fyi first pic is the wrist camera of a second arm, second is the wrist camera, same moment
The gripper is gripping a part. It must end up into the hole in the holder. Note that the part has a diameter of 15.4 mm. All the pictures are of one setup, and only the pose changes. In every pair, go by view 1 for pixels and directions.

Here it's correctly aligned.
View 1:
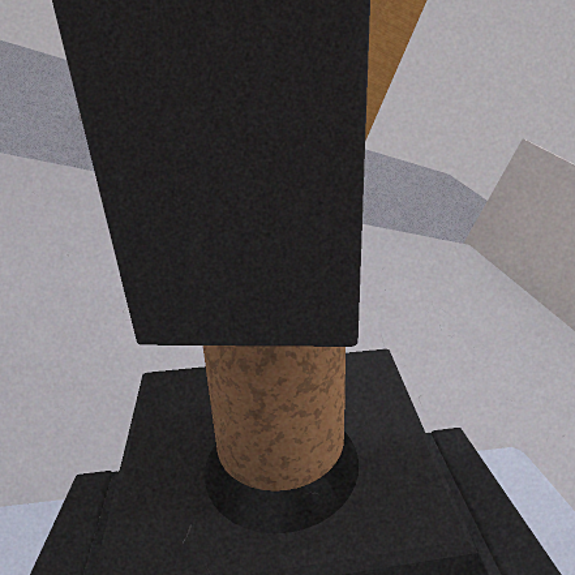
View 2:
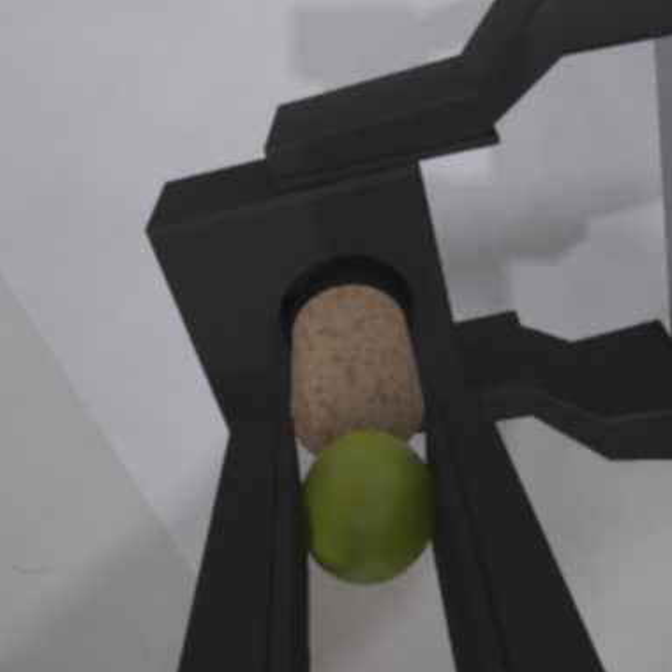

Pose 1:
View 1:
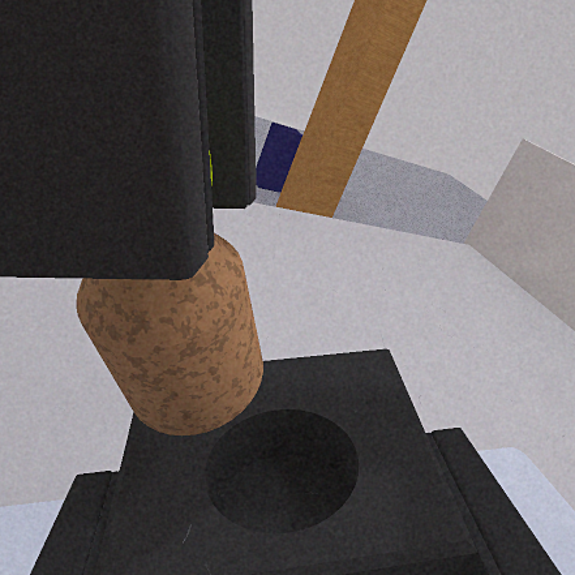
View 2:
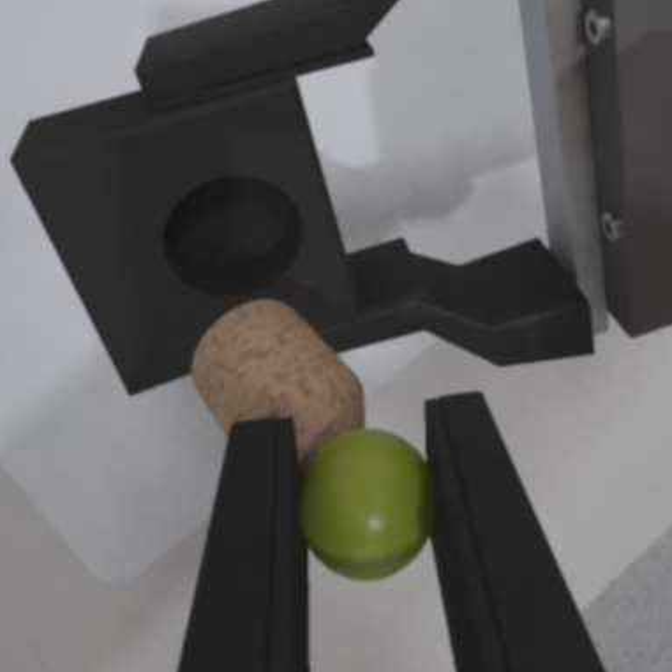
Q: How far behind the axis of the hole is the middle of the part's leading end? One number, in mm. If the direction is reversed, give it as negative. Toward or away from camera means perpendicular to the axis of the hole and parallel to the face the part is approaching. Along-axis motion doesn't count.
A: 2.8
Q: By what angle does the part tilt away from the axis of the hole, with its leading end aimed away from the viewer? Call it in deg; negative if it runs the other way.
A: 17
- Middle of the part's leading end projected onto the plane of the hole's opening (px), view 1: (209, 458)

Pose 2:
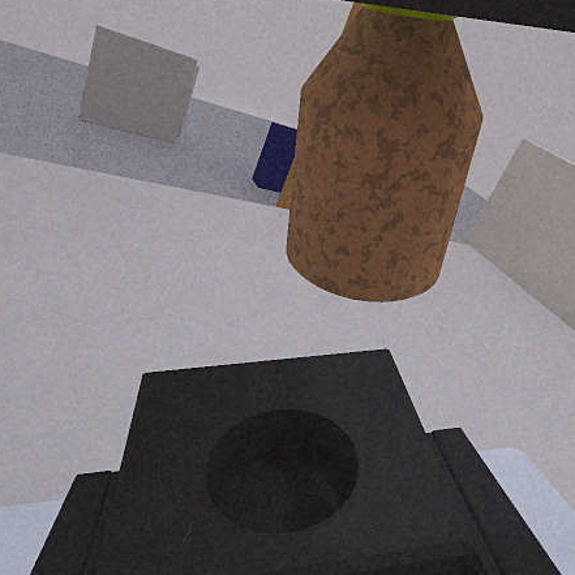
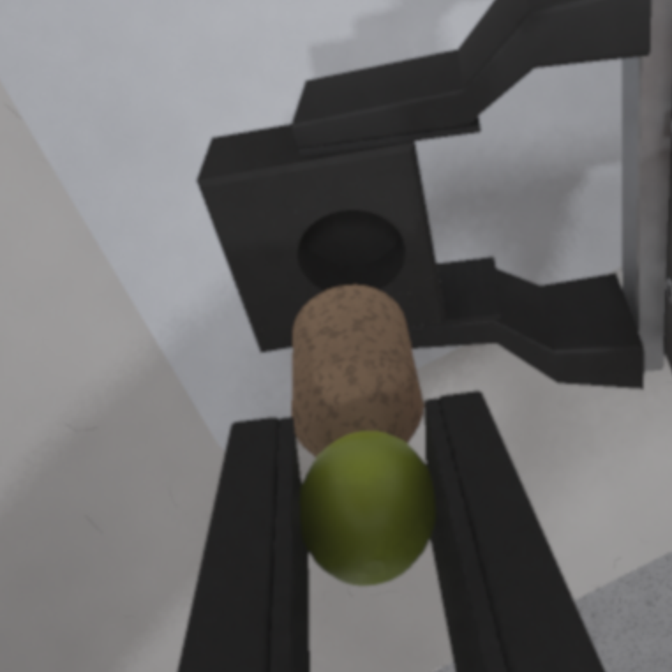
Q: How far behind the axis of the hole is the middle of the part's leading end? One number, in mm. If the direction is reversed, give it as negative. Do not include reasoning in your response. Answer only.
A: -0.3
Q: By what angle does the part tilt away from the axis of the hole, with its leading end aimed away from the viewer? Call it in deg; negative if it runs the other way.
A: 4
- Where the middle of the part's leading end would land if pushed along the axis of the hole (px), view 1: (355, 463)
